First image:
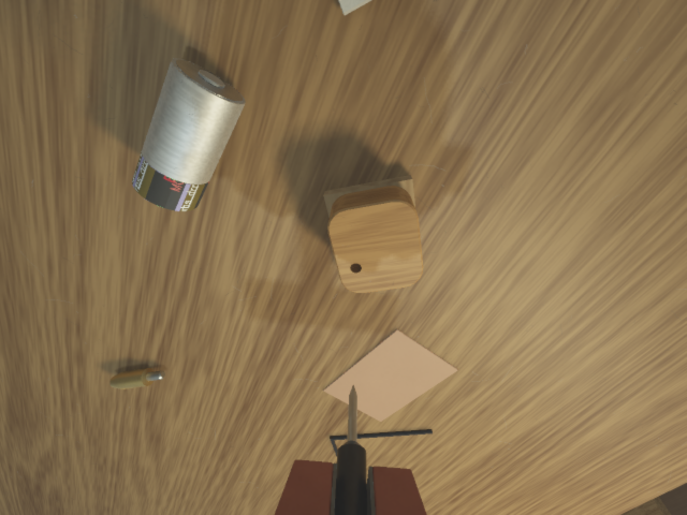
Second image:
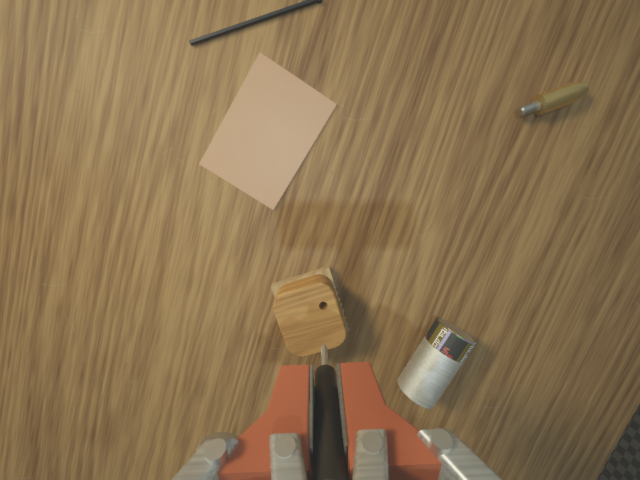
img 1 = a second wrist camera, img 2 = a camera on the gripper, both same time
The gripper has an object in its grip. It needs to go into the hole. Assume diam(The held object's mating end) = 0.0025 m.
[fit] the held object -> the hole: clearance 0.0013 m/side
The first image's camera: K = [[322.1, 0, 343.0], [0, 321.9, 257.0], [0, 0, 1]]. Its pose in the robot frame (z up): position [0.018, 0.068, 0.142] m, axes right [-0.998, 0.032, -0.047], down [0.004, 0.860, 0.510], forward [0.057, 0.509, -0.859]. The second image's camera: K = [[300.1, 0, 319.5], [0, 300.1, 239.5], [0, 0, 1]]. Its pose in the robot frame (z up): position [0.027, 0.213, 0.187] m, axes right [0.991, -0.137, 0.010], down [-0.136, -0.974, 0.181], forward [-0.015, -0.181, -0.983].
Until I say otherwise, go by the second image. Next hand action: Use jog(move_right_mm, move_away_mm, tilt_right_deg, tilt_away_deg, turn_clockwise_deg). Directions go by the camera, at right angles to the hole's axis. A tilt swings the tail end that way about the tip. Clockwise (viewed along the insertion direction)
jog(0.5, 6.9, 0, 0, 0)

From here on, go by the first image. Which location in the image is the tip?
[353, 385]

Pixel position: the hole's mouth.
[355, 268]

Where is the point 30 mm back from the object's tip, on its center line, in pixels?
[350, 501]

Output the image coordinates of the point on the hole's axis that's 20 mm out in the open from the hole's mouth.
[355, 296]

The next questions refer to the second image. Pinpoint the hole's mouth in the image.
[323, 305]

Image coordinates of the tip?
[324, 343]

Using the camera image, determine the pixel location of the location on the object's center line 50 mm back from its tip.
[329, 456]

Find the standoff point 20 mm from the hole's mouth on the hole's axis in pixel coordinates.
[324, 321]

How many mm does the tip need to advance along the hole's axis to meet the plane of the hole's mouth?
54.3 mm

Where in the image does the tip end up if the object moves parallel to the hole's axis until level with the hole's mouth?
[321, 294]

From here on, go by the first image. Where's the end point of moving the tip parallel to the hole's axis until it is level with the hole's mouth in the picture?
[355, 281]
